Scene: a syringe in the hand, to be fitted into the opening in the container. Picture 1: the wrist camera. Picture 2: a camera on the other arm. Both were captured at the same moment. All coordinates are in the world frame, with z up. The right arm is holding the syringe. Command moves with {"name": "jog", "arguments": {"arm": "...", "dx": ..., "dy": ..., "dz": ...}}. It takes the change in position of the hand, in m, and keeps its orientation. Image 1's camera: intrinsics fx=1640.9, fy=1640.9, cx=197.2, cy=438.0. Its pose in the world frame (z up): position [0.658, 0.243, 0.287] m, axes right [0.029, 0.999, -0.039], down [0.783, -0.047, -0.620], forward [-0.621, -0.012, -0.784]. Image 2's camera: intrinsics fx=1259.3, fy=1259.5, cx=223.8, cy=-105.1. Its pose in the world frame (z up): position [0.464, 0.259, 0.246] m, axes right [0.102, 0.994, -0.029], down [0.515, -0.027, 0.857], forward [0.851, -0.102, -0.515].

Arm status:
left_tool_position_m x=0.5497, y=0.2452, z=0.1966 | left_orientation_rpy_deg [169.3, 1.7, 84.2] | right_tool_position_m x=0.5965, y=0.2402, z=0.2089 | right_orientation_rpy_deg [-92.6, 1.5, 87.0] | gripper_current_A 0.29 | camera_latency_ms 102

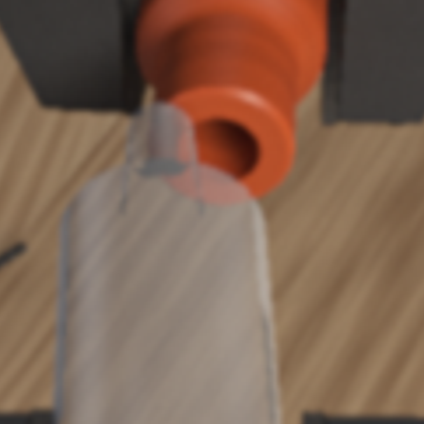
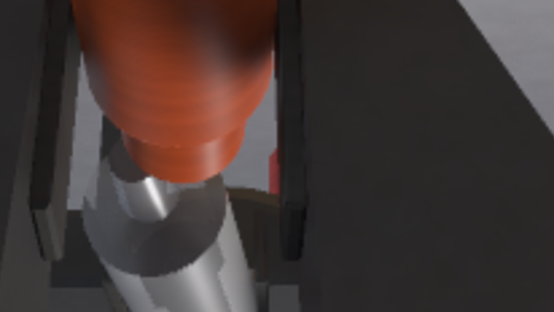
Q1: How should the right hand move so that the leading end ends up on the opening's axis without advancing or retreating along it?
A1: {"name": "jog", "arguments": {"arm": "right", "dx": 0.0006, "dy": 0.0041, "dz": -0.0026}}
